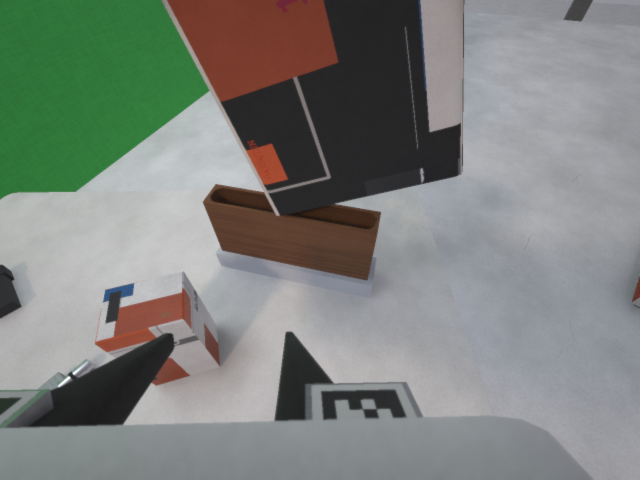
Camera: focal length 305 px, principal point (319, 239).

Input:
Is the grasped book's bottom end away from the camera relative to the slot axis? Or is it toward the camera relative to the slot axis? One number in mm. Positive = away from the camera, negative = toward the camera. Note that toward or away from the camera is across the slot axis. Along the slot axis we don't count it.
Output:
-3

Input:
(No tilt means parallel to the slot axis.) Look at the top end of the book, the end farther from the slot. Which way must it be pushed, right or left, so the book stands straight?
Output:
Right

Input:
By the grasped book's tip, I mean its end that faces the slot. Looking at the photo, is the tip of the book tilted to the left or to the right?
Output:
To the right.

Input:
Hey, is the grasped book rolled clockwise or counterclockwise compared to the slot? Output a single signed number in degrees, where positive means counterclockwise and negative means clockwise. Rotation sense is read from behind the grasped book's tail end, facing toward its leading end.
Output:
12.6

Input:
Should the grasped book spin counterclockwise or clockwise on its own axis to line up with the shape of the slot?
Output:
clockwise

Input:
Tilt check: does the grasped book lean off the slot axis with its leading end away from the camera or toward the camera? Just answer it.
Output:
toward

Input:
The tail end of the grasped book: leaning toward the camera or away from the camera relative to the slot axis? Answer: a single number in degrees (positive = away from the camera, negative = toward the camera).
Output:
5.4

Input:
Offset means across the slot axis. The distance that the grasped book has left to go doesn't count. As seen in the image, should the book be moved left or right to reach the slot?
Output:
Left

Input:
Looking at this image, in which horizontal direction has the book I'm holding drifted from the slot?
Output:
To the right.
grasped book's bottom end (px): (363, 190)
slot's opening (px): (290, 206)
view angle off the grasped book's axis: 54.5°
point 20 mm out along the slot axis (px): (286, 175)
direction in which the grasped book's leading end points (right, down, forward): [0.30, 0.69, 0.66]
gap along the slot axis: 14 mm
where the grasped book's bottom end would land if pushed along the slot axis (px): (360, 211)
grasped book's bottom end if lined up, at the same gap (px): (288, 186)
